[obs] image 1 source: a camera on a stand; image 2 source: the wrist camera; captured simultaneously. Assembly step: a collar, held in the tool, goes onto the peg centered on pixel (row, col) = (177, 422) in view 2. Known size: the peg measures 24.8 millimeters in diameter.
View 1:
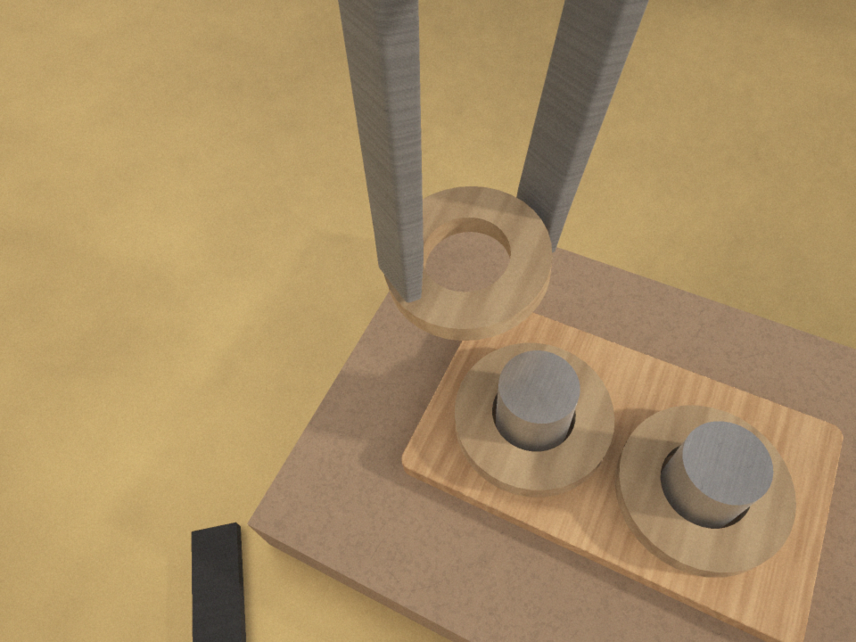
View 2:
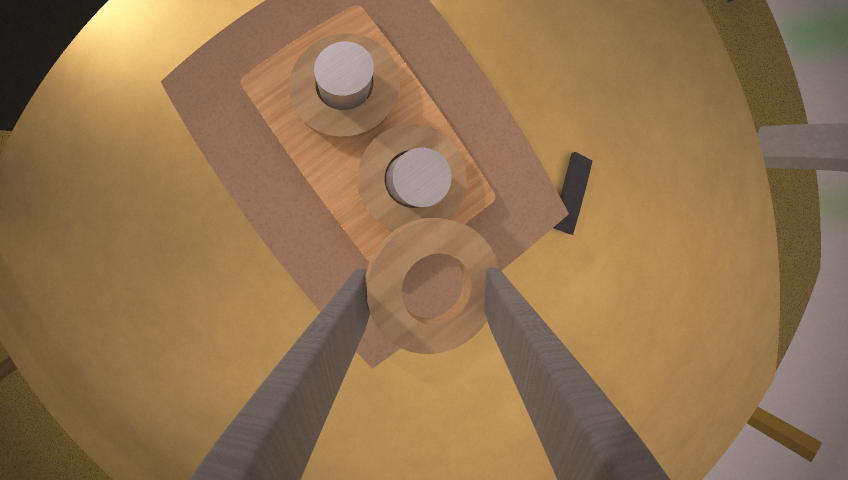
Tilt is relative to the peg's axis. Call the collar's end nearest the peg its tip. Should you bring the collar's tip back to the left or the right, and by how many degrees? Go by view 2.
The right, 5°
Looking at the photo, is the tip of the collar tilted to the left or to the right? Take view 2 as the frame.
To the left.
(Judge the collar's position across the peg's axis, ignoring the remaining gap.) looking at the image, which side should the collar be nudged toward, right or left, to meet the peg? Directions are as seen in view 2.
left
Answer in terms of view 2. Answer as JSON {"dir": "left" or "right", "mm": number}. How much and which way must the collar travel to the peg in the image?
{"dir": "left", "mm": 1}
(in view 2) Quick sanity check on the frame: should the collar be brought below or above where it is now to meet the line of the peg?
Above
